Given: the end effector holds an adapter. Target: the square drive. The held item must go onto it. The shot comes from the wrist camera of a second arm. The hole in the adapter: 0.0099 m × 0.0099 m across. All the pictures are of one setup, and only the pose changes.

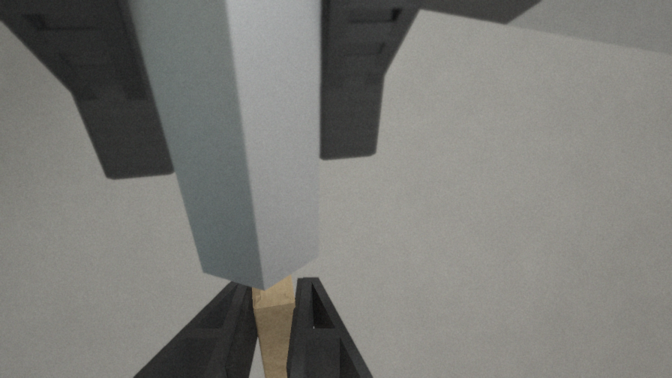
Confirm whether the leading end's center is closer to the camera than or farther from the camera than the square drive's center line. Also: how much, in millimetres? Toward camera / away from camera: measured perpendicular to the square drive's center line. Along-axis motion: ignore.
closer, 9.7 mm
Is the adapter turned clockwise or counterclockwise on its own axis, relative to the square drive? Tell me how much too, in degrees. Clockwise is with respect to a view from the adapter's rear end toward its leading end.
0°
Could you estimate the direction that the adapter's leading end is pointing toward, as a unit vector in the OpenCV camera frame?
[-0.03, 0.79, 0.61]

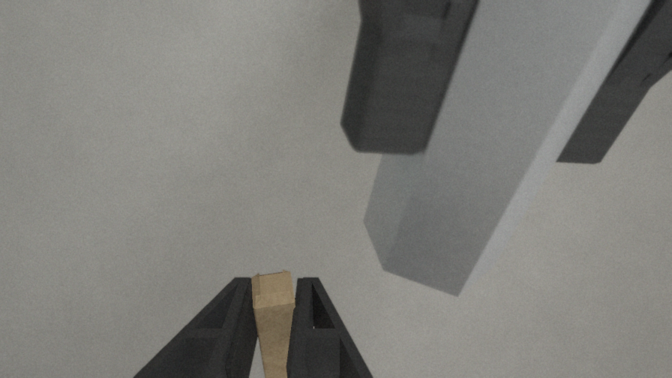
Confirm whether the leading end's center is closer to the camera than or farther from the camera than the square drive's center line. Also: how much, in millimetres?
closer, 12.8 mm
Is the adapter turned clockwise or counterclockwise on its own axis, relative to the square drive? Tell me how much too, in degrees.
0°
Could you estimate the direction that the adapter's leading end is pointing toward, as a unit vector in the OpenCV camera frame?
[-0.18, 0.81, 0.56]

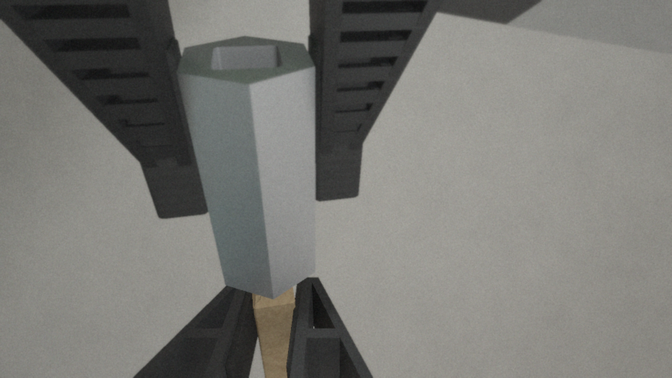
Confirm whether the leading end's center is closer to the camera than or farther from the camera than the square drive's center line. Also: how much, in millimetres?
0.0 mm
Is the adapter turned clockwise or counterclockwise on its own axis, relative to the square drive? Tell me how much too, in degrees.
0°
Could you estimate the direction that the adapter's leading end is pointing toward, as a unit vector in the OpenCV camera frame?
[-0.03, 0.79, 0.61]

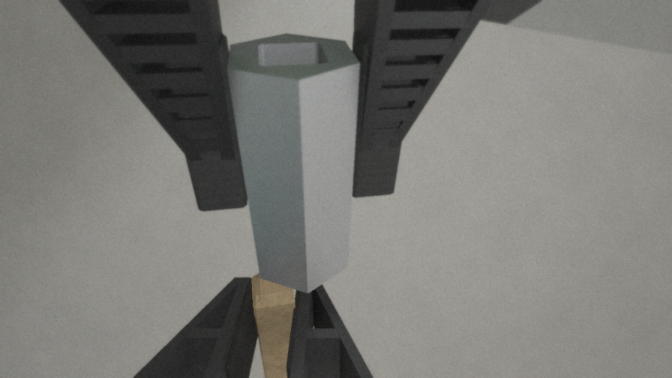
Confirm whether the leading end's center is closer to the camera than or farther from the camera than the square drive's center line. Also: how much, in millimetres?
farther, 0.4 mm
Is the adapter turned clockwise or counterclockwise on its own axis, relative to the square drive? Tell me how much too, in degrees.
clockwise, 2°
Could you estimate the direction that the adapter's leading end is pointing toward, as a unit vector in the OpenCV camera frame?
[-0.02, 0.79, 0.61]

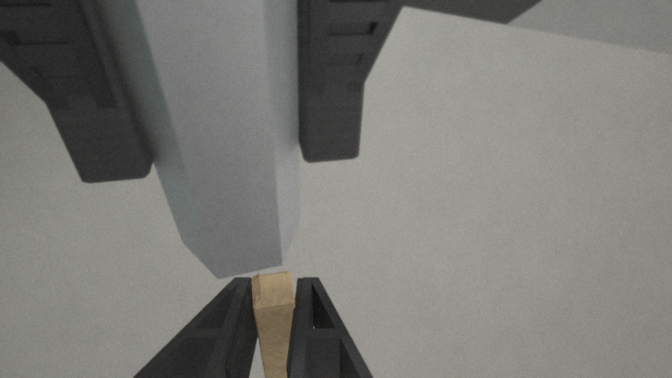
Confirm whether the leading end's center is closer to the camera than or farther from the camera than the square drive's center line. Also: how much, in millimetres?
closer, 4.6 mm
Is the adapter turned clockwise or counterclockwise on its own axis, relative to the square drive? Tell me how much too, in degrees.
clockwise, 25°
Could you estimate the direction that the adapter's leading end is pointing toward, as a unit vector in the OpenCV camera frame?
[-0.06, 0.71, 0.70]
